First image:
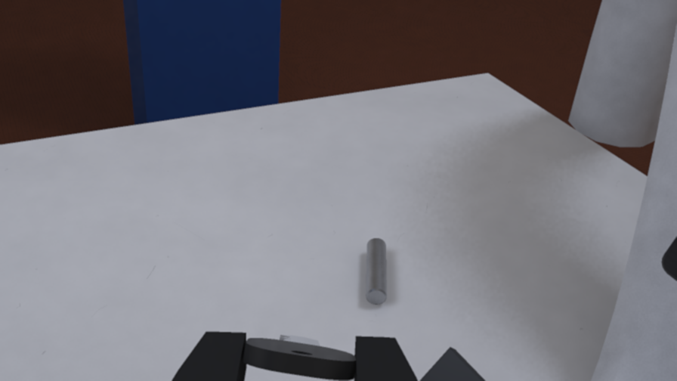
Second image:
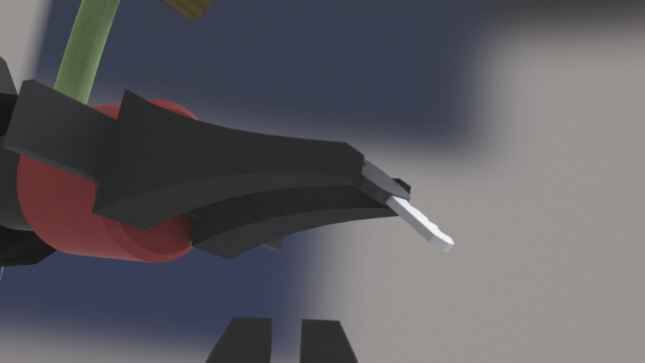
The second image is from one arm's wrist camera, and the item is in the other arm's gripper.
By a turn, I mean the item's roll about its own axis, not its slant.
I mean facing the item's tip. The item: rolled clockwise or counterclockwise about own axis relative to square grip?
Counterclockwise

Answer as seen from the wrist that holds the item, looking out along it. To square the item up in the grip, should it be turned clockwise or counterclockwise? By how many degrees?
7.2 degrees counterclockwise

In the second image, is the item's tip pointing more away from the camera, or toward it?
Toward

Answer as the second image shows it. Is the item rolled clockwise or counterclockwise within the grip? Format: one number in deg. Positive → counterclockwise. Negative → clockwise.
+7.2

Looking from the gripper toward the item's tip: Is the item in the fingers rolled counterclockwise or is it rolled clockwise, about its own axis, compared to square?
Clockwise
